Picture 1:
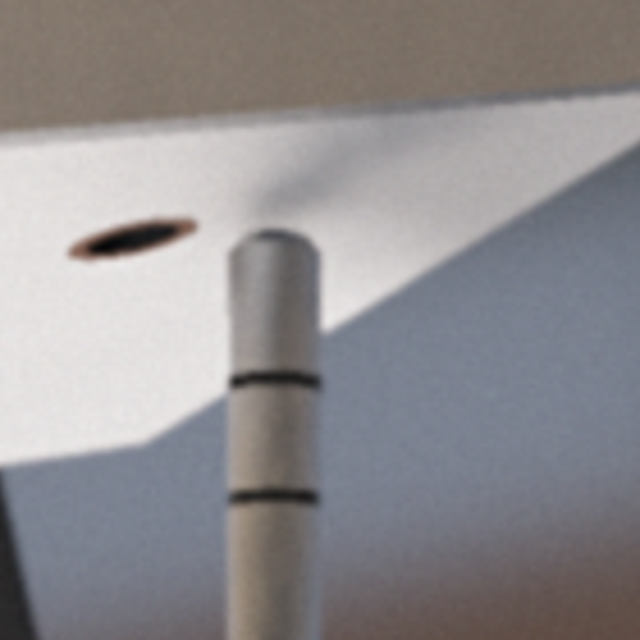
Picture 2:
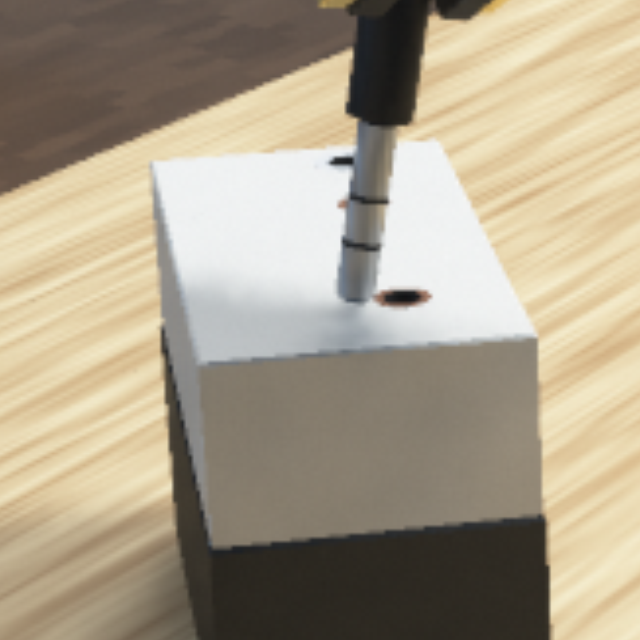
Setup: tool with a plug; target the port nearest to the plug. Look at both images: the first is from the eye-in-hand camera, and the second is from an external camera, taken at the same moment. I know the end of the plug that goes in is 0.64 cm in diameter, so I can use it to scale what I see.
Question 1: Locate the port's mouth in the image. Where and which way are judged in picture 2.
(402, 297)
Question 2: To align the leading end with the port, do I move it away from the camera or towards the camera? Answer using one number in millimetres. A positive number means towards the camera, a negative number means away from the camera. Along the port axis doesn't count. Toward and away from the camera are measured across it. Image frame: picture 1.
-0.2
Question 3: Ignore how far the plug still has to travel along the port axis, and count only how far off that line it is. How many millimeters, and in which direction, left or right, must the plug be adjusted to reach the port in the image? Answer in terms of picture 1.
9.3 mm, left
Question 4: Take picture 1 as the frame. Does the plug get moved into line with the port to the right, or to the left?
left
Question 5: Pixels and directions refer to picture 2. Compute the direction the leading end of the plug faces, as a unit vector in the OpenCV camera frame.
[-0.17, 0.95, 0.26]
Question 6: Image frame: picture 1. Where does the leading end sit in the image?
(274, 237)
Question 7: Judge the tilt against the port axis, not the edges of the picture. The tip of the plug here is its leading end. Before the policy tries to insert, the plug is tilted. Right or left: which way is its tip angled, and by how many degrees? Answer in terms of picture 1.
Right, 12.1 degrees
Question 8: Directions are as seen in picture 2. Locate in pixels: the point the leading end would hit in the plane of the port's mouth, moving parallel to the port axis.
(354, 311)
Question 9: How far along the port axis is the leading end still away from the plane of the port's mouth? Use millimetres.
2.0 mm
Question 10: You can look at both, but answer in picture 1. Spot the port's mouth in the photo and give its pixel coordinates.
(132, 239)
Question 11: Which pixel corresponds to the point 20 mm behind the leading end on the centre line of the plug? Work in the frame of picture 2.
(370, 178)
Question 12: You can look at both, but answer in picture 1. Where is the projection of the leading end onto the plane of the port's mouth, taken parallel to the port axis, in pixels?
(268, 207)
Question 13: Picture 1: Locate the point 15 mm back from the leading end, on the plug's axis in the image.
(274, 471)
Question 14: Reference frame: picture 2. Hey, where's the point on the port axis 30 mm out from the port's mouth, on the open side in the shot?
(393, 119)
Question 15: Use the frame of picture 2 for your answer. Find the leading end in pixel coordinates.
(354, 299)
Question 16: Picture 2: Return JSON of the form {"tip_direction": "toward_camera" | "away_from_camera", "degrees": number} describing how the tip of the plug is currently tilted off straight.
{"tip_direction": "toward_camera", "degrees": 5.9}
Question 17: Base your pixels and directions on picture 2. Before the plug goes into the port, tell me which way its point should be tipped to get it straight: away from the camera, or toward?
Away
